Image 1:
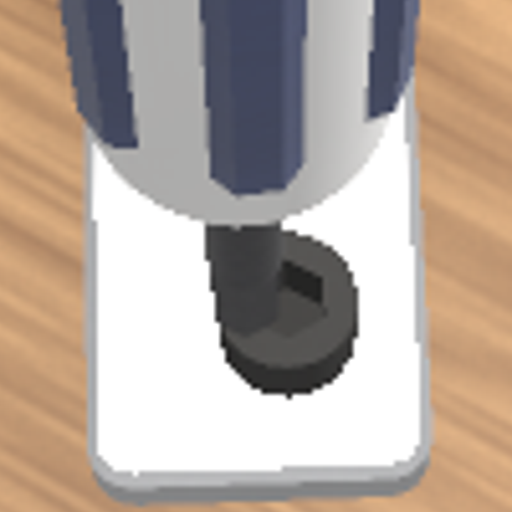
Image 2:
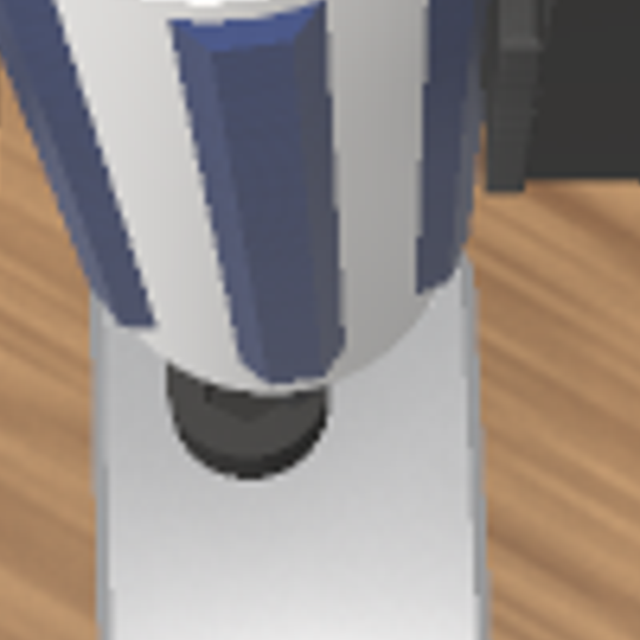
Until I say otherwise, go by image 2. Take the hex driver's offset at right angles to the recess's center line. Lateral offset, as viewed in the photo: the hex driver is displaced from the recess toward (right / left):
Right
